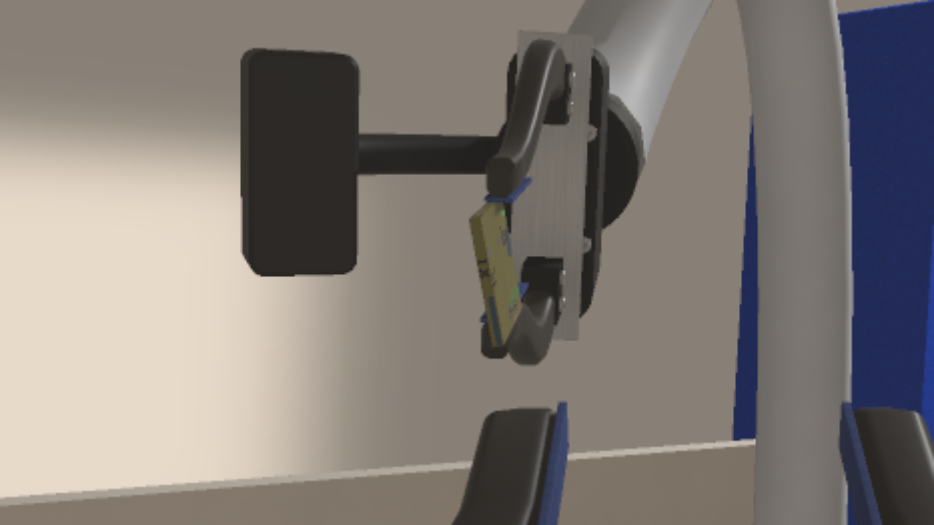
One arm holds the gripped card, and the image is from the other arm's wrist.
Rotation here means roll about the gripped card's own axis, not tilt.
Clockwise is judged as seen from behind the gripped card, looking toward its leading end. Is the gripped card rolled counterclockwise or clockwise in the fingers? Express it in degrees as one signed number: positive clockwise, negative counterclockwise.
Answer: +12

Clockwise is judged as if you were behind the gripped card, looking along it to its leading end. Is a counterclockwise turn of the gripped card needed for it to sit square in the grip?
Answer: yes

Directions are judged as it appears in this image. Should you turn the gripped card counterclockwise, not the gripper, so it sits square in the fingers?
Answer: no

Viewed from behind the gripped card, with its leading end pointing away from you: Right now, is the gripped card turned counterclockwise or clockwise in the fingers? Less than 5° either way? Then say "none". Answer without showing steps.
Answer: clockwise

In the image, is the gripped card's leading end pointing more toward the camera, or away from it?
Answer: toward
